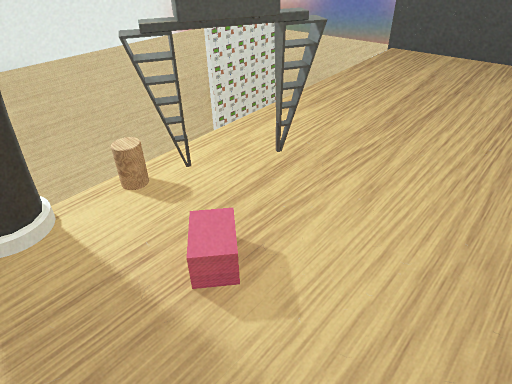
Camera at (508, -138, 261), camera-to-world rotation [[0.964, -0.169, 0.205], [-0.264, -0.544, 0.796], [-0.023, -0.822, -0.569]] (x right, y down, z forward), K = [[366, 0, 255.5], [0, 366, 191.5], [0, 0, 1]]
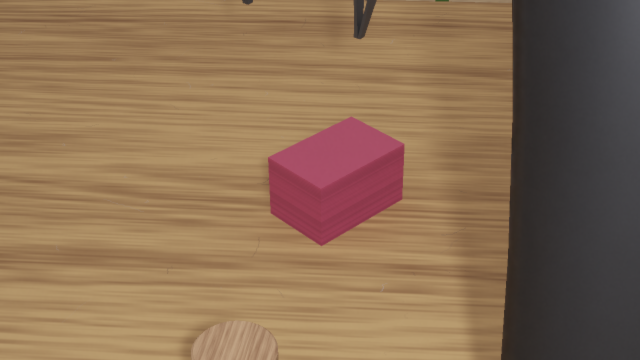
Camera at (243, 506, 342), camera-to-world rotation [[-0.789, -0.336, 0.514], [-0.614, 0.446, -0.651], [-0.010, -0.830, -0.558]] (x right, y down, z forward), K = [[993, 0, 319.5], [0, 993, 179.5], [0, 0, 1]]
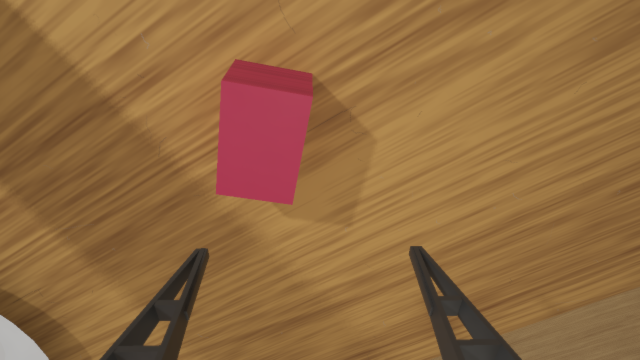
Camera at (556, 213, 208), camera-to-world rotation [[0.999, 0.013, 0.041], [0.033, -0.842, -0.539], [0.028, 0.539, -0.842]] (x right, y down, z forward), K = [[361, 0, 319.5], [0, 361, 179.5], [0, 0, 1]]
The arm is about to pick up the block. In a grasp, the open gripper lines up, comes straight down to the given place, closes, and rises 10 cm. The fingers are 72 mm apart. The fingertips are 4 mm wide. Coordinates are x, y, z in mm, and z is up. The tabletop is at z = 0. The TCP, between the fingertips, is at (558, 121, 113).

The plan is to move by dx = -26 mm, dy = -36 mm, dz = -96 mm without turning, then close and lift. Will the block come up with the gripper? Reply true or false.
false

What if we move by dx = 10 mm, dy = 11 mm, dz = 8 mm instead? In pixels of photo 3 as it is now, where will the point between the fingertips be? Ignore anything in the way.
(341, 241)

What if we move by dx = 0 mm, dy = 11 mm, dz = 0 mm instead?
(310, 227)

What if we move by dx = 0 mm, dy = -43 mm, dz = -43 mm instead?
(308, 254)

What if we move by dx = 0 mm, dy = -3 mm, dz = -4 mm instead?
(309, 248)
